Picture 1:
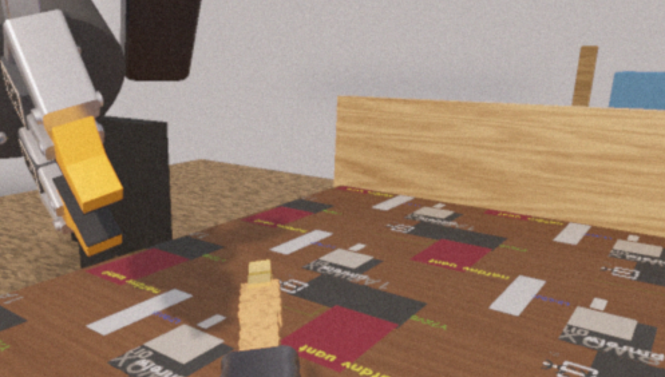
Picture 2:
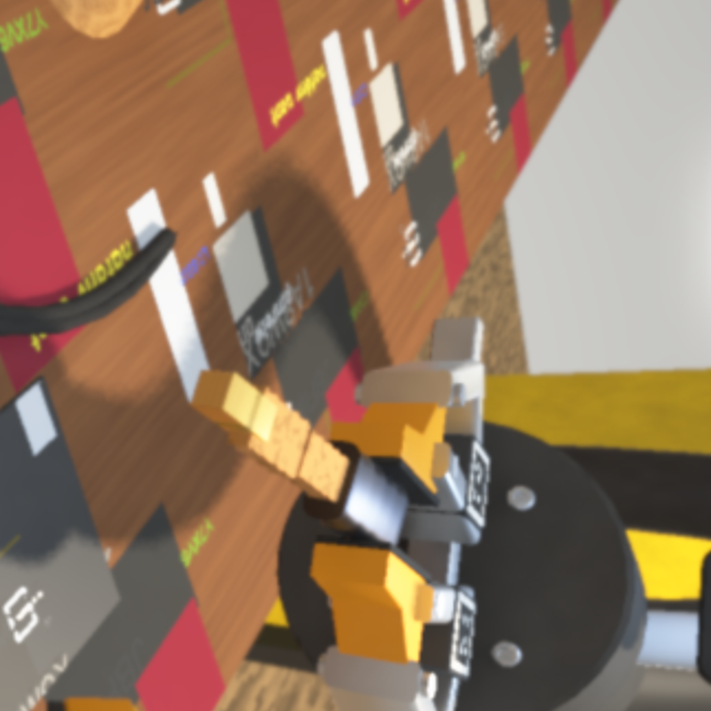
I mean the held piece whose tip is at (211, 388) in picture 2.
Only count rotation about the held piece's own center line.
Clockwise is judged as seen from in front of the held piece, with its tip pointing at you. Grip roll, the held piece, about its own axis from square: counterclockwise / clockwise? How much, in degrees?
clockwise, 8°

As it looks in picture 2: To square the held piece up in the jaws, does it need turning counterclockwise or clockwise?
counterclockwise

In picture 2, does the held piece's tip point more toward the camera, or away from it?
toward
